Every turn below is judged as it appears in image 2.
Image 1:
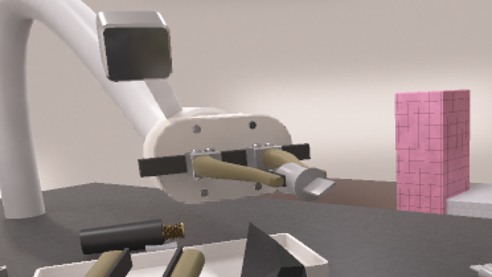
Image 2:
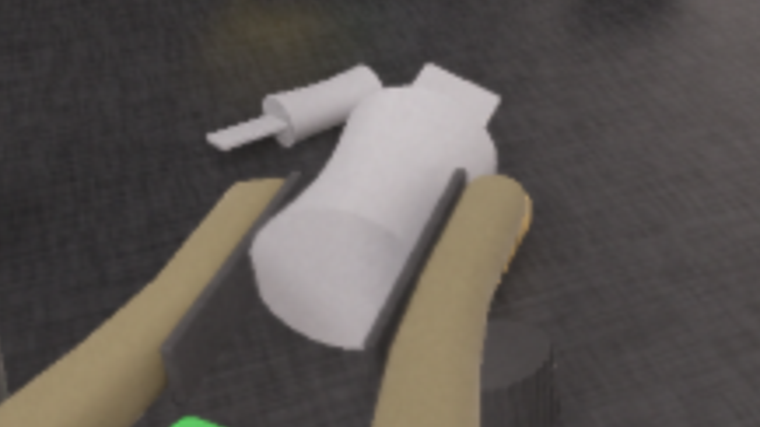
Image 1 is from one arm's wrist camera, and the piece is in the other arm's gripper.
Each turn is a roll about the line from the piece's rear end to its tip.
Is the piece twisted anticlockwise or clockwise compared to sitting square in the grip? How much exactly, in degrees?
30 degrees clockwise
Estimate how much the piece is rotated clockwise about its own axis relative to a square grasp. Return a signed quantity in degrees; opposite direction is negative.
30
